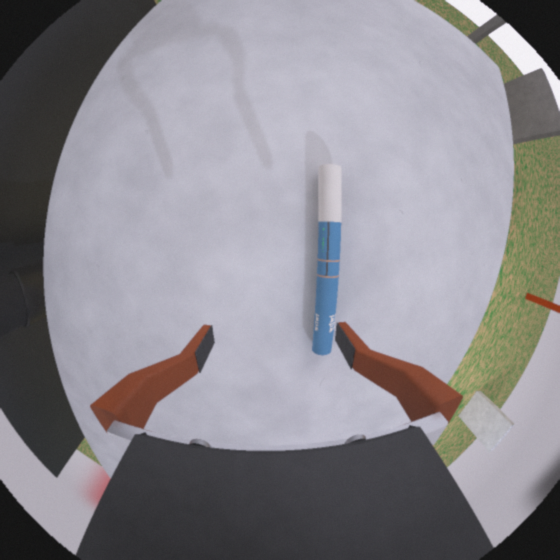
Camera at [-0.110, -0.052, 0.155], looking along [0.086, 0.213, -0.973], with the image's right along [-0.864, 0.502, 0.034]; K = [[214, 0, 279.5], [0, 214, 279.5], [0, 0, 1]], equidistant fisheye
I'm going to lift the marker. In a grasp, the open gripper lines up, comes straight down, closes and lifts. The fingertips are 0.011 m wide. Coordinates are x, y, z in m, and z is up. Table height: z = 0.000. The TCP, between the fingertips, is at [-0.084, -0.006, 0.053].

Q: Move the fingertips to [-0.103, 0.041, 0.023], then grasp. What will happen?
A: The fingers miss it, and close on air.

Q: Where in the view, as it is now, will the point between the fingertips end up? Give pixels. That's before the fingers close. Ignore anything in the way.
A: [328, 350]

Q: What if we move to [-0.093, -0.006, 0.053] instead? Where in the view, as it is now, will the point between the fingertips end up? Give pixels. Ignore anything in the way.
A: [289, 326]

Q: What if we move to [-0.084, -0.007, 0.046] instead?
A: [273, 326]

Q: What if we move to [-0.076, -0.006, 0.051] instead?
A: [262, 338]

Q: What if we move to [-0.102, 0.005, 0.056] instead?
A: [313, 336]

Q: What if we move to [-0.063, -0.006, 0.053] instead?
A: [241, 350]

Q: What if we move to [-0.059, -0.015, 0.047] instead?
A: [228, 336]

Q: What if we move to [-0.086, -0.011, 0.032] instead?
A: [272, 310]
